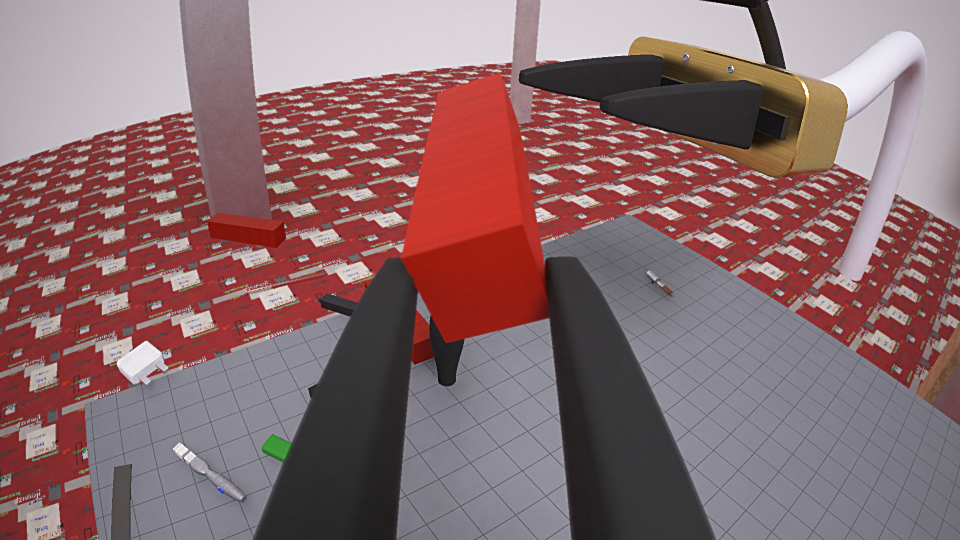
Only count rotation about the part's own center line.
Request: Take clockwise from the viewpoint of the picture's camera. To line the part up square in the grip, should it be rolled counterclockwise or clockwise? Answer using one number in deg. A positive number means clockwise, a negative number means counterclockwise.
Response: +18

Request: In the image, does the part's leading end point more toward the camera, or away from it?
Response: away

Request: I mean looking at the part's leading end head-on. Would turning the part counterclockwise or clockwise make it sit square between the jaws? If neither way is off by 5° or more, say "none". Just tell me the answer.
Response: counterclockwise

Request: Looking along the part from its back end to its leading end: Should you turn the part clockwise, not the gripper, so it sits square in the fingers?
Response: yes

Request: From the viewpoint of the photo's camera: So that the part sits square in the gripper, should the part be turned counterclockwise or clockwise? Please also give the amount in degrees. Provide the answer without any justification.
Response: 18° clockwise
